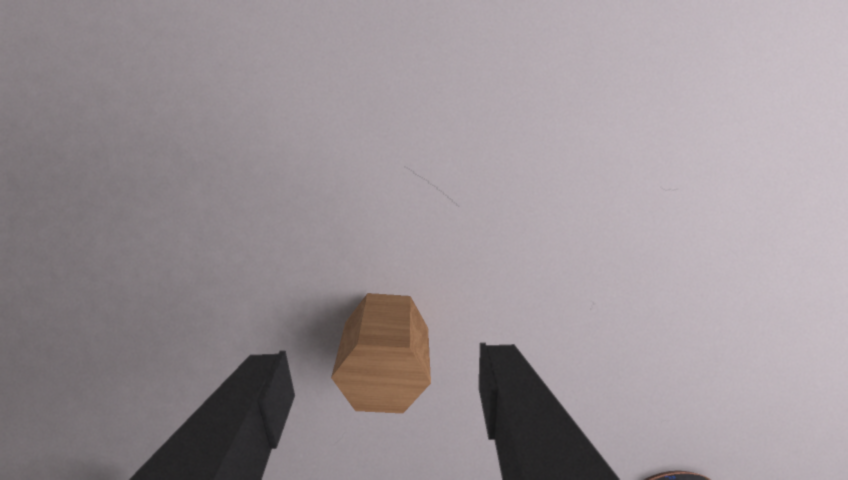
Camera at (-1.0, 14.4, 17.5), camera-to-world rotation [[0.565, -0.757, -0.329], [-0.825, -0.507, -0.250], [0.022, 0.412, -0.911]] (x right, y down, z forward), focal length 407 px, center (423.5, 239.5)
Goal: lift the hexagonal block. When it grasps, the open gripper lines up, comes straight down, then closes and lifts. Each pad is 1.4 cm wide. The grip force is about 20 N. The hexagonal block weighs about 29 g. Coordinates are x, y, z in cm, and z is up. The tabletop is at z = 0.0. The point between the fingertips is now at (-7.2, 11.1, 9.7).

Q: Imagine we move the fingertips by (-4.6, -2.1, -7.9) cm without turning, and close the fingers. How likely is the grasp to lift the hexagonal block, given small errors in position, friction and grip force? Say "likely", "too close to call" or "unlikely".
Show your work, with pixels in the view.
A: Open fingertips: (332, 337) and (430, 333)
Their height above the table: 1.8 cm
Way in: clear.
The fingers overlap it by 2.2 cm from their tips.
Width at the pads: 4.0 cm
Once gripped, the pads press on it about 10° from head-on.
Weight: about 29 g
Center of mass: (384, 350), 0.7 cm horizontally from the middle of where it's gripped
The pads can hold that.
Answer: likely

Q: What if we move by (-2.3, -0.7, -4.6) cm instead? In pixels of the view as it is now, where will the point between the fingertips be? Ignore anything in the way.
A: (375, 331)

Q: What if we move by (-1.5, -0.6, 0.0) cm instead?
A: (374, 416)

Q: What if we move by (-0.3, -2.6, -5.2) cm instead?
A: (449, 308)

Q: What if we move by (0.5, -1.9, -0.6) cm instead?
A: (458, 371)
